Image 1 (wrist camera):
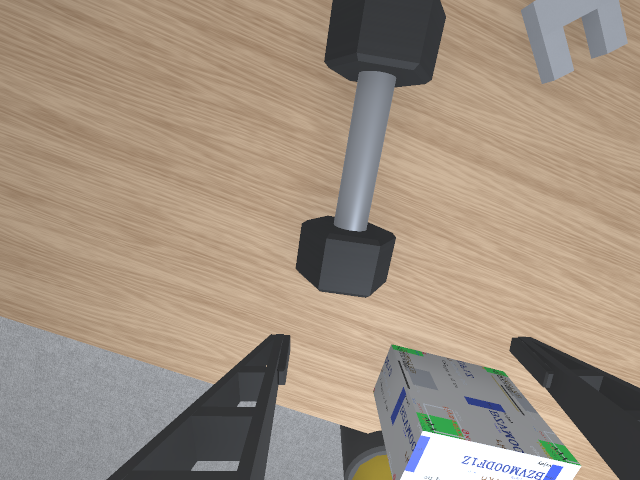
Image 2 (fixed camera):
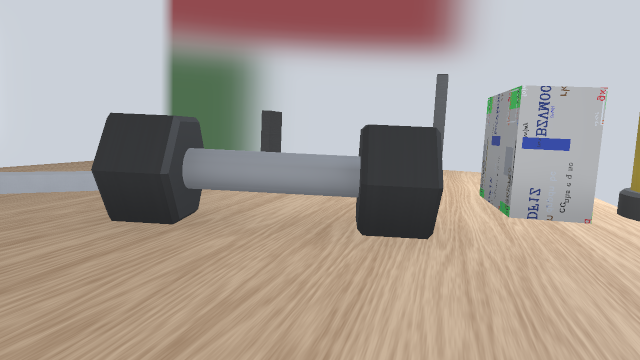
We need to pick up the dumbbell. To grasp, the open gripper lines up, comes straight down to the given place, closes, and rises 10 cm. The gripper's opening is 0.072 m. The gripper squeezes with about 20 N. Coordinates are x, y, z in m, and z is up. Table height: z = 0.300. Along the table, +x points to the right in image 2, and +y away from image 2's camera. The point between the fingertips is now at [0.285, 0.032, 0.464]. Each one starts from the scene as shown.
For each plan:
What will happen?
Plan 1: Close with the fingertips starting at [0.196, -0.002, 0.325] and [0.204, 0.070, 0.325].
It swings in the fingers, since they grip too far from its center of mass.
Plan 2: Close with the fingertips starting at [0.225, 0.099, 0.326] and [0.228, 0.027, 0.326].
A finger hits the dumbbell on the way in.
